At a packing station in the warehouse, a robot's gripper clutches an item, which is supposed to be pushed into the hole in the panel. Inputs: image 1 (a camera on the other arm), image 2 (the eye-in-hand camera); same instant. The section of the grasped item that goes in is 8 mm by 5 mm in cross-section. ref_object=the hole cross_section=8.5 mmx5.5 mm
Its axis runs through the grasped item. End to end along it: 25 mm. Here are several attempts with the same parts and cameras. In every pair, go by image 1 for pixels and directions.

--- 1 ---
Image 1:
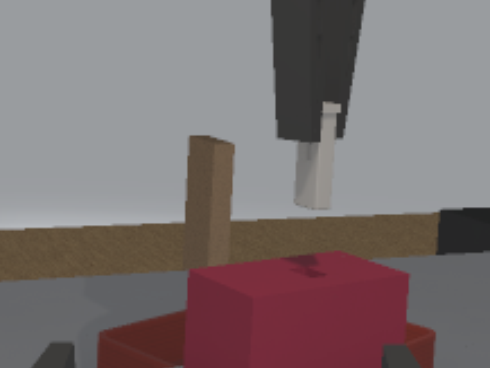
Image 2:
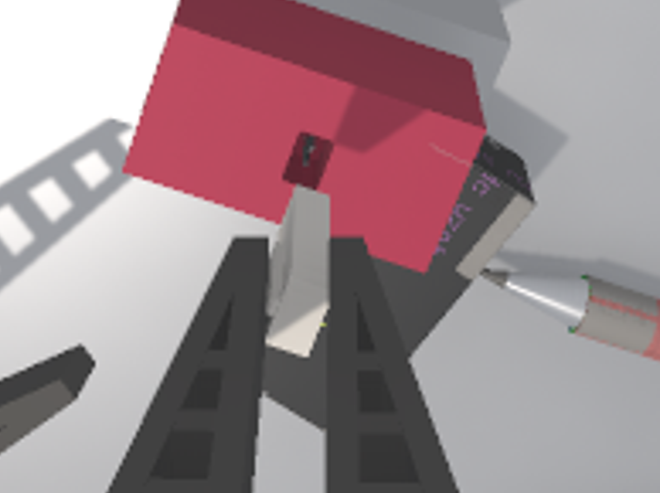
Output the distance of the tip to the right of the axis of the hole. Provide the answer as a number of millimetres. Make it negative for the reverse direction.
-0.1
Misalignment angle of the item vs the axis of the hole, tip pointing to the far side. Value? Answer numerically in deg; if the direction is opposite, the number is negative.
0
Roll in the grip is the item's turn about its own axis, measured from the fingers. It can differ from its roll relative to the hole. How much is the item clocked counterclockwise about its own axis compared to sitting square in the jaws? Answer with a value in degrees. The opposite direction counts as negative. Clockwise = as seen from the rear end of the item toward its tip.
-20

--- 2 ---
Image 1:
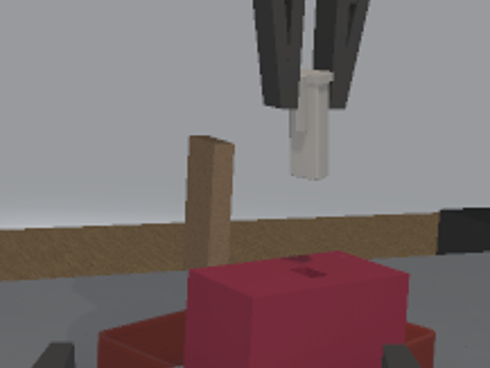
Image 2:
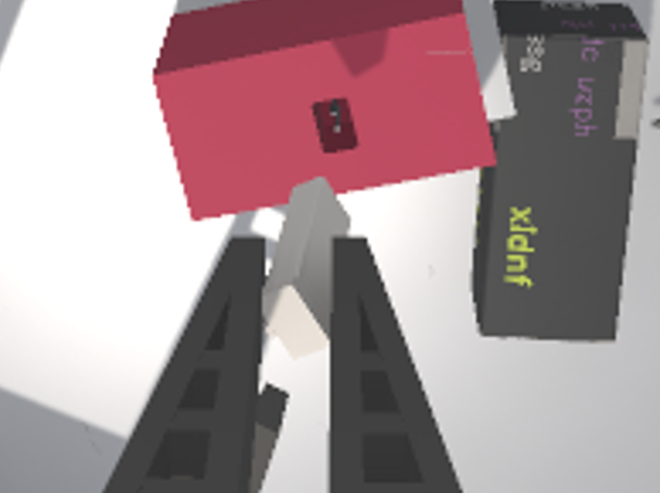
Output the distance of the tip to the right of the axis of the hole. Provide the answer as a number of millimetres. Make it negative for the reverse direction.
-1.2
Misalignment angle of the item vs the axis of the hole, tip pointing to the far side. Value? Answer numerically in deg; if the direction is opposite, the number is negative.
9
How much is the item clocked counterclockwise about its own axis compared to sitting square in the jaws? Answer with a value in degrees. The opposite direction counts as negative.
30

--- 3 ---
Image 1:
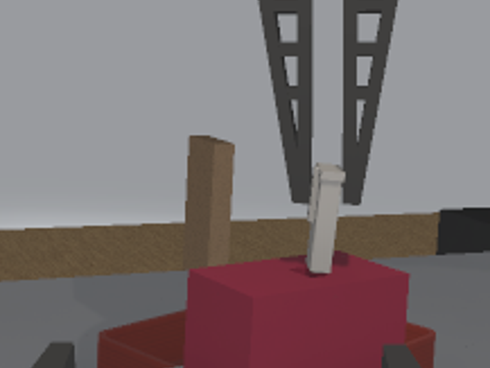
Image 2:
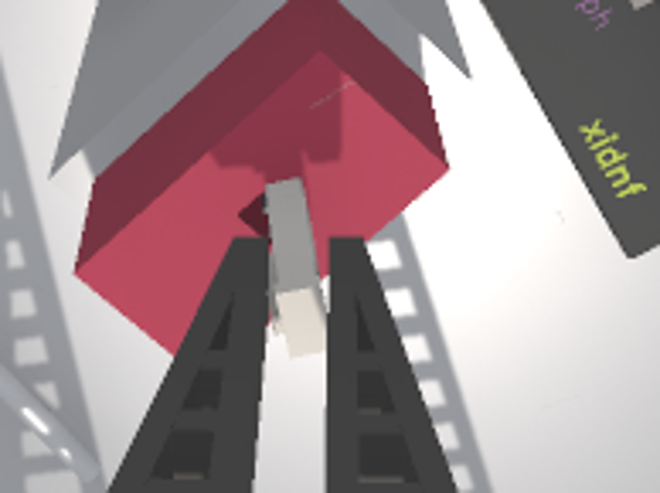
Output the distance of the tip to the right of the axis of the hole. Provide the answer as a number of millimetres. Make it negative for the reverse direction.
2.2
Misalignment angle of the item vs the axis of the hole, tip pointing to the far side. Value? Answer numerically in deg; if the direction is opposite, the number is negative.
3
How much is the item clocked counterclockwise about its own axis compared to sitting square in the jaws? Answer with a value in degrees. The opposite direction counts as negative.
9

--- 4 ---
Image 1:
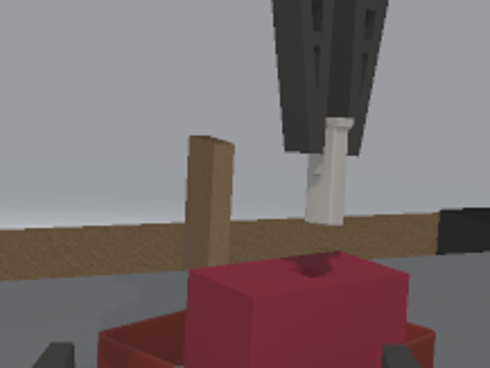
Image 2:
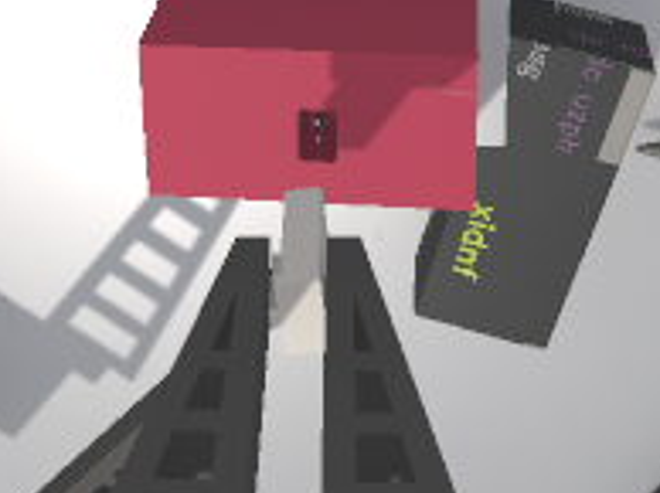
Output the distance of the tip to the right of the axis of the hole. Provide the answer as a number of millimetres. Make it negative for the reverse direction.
2.9
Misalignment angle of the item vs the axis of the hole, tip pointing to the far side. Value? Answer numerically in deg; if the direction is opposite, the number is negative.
-8
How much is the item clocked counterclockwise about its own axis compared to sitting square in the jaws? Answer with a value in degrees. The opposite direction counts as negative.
6
